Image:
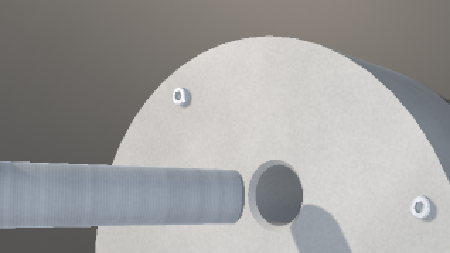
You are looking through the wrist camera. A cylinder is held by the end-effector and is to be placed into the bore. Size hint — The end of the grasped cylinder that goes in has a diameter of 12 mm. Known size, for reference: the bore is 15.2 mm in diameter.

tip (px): (237,196)
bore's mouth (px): (275,195)
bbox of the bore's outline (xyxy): [251, 164, 299, 226]
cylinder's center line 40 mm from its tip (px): (12,194)
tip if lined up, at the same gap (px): (234,196)
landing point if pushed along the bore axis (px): (278,195)

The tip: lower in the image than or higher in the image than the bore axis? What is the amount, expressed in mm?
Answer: 0 mm

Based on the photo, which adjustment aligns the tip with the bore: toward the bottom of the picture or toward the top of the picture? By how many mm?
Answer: 0 mm

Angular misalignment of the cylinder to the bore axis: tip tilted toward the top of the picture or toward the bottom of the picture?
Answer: down

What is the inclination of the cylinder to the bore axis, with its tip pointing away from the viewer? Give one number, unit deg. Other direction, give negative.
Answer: -27.8

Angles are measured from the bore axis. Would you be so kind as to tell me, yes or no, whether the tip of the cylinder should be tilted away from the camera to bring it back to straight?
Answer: Yes
